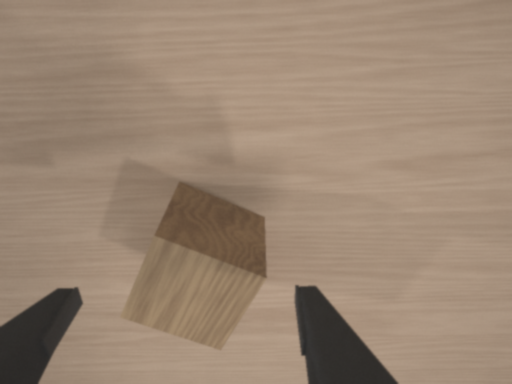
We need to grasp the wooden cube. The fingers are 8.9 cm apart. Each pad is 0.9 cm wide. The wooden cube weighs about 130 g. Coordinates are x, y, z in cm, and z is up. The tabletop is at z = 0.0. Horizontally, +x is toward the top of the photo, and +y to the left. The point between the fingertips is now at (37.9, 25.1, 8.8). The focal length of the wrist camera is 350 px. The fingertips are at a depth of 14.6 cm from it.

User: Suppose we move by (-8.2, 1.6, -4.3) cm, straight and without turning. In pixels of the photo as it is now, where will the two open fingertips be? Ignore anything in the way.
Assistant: (115, 344) and (255, 343)

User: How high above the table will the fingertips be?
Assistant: 4.5 cm

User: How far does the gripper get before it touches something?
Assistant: All the way

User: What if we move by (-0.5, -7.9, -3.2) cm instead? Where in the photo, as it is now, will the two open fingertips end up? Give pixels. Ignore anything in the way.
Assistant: (267, 257) and (445, 255)

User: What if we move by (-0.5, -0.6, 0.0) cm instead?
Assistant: (97, 303) and (308, 301)
